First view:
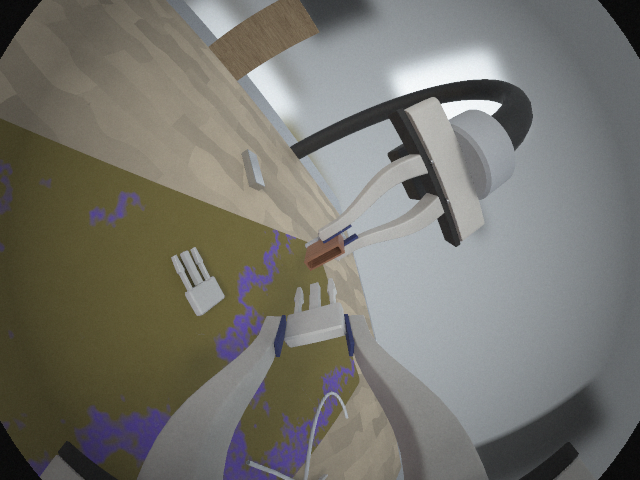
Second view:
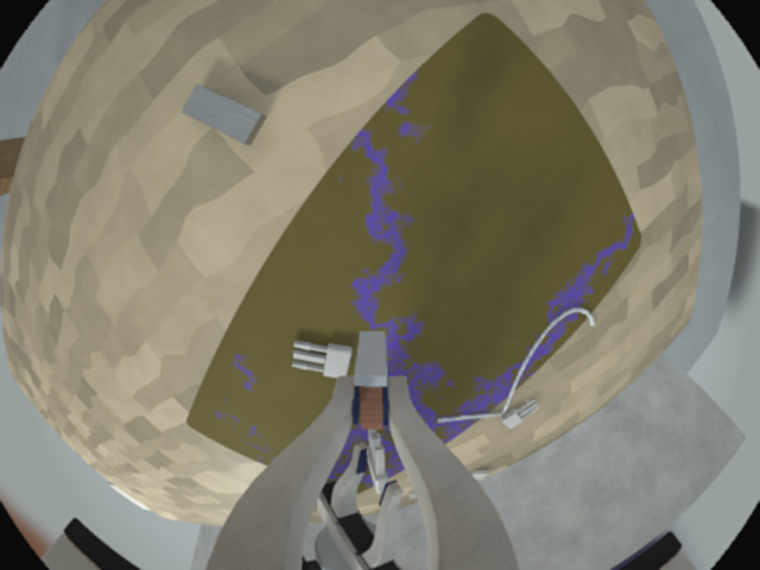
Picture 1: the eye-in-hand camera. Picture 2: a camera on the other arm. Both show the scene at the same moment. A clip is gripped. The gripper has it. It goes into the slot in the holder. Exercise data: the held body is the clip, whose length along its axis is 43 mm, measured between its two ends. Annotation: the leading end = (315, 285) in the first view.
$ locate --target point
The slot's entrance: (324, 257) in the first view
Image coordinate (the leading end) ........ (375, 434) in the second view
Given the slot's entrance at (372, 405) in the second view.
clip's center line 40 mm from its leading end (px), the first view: (314, 334)
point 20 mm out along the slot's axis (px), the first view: (323, 273)
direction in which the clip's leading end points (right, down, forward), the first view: [-0.01, -0.40, 0.92]
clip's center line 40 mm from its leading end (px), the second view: (377, 474)
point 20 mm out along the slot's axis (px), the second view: (373, 432)
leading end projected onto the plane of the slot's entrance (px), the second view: (374, 397)
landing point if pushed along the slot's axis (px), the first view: (317, 262)
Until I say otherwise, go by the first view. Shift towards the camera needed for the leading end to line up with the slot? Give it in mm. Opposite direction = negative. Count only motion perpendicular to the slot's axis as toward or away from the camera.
3.9
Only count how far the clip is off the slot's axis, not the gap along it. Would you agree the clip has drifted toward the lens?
No
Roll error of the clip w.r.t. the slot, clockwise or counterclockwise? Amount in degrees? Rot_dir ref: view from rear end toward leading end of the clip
clockwise, 13°
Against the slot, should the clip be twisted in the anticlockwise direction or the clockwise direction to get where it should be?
anticlockwise
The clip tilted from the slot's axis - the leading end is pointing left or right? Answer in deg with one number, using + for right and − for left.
-3
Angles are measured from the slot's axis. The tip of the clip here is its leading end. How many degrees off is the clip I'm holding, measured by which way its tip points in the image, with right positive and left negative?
-3°
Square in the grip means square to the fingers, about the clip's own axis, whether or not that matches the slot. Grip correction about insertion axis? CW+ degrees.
+18°
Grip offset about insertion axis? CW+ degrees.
-18°
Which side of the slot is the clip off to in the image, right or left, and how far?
Left, 4.1 mm
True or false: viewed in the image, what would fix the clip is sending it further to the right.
True
